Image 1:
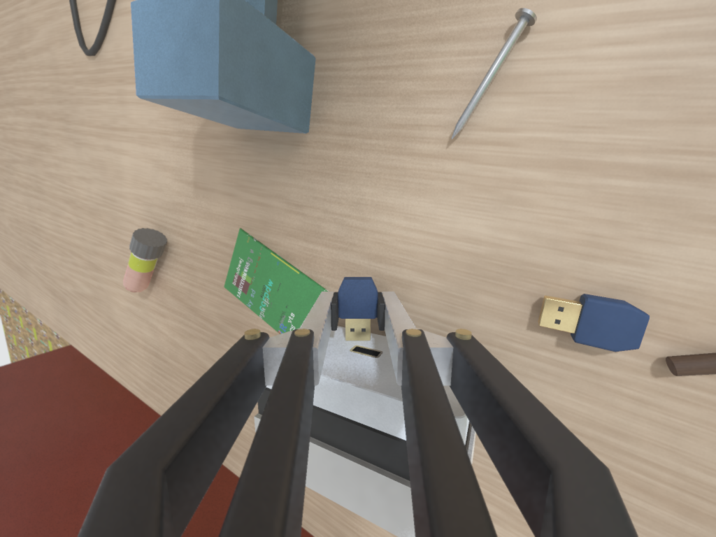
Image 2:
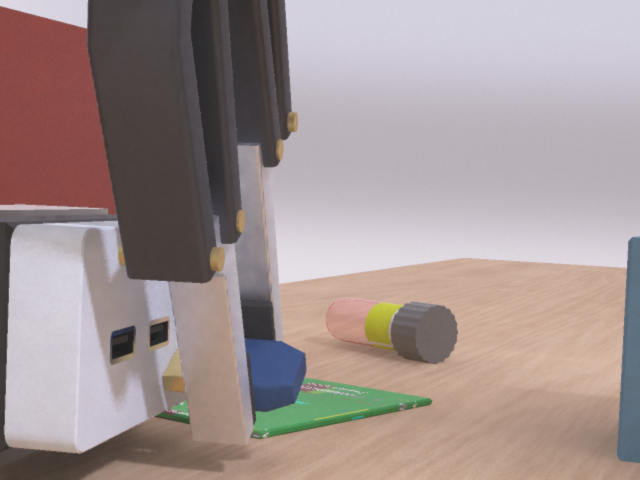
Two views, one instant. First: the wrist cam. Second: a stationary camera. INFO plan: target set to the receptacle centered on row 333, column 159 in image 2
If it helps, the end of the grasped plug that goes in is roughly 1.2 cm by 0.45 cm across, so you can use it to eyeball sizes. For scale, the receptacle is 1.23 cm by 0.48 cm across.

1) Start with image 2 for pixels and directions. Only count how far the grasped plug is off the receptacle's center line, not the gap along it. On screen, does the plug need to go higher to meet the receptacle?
Yes

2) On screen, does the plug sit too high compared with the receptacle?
No

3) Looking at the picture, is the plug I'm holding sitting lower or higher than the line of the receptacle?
lower

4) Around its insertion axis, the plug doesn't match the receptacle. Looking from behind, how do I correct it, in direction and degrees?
Clockwise by 27°

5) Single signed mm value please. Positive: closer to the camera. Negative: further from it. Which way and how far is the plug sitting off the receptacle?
-10
